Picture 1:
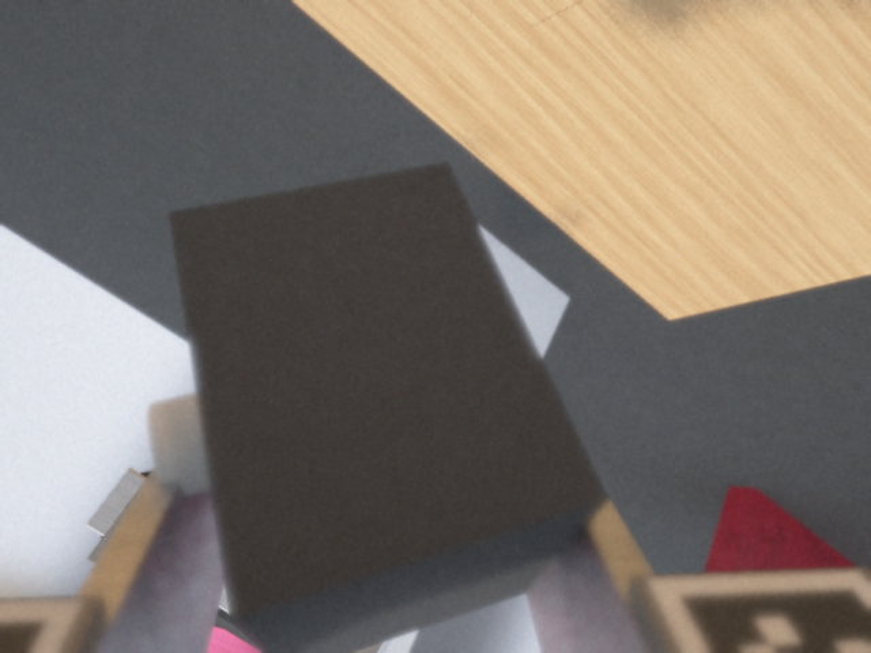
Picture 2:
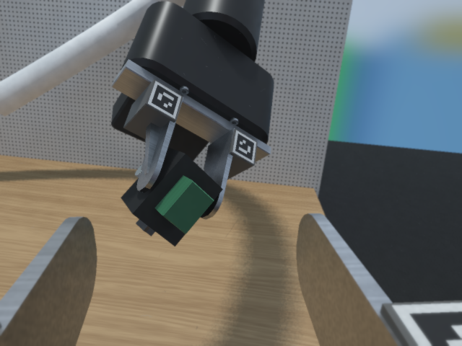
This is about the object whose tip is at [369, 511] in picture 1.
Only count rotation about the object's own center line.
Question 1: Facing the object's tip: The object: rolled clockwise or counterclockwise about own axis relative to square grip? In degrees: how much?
Clockwise, 15 degrees

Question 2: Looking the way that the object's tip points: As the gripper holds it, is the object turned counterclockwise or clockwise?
Counterclockwise
